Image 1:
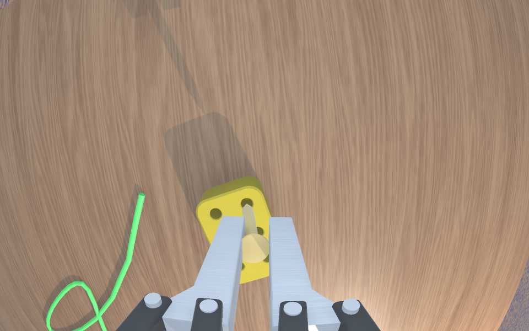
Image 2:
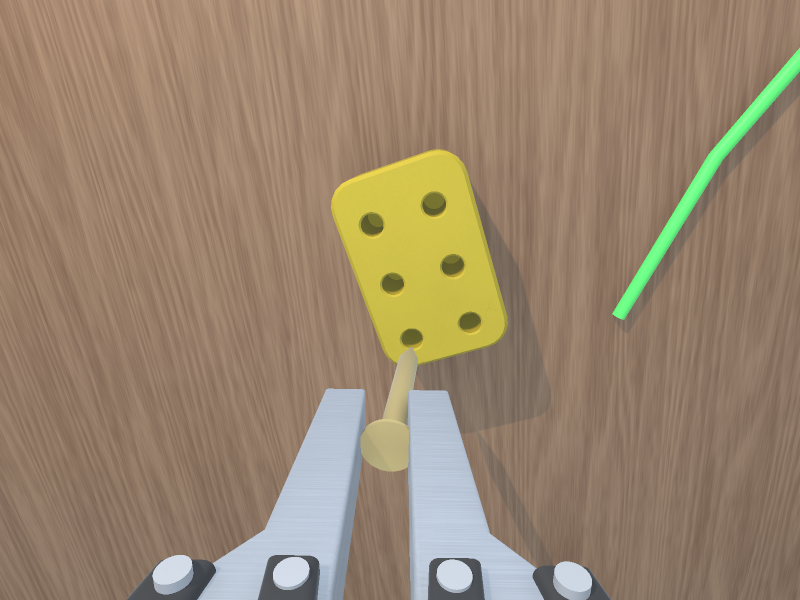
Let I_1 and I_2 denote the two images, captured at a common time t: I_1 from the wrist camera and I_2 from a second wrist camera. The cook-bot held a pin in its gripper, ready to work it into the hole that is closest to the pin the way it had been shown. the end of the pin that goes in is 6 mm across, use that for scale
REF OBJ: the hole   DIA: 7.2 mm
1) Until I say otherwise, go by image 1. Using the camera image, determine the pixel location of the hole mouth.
(246, 203)
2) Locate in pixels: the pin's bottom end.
(246, 204)
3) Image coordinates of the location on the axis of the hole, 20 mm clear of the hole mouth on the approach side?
(246, 217)
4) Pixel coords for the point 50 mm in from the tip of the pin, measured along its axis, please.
(253, 247)
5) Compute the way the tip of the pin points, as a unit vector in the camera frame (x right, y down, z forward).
[-0.11, -0.21, 0.97]
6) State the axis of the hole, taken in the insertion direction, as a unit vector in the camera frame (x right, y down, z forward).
[-0.06, -0.21, 0.98]
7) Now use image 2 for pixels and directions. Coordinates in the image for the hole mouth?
(412, 339)
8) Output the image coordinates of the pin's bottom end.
(411, 348)
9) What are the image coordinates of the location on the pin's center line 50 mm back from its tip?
(389, 443)
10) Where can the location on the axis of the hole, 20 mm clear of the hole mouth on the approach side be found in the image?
(409, 367)
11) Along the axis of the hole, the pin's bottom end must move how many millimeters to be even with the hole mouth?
4 mm
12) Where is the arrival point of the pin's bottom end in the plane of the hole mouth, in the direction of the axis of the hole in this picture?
(411, 342)
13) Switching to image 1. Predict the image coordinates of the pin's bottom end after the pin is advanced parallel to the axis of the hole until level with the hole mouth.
(246, 202)
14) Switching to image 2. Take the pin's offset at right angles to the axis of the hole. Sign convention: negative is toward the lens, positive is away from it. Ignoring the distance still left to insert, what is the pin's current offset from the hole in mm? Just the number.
1
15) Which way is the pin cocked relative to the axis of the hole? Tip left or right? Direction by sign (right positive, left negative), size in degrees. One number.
3.2
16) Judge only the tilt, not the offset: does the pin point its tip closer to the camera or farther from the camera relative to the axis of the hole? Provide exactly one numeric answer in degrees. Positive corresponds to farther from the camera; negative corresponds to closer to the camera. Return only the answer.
-0.3
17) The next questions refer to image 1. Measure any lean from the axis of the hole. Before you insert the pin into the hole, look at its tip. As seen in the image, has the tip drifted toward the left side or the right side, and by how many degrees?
The left side, 3.2 degrees
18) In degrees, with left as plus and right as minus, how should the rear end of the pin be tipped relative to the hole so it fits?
+3.2°
